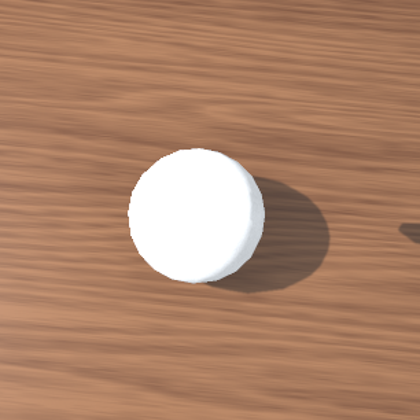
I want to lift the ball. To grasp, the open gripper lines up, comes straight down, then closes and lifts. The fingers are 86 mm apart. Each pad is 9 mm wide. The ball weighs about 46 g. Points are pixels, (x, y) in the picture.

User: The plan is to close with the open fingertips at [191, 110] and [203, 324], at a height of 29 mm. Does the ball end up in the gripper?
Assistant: Yes.
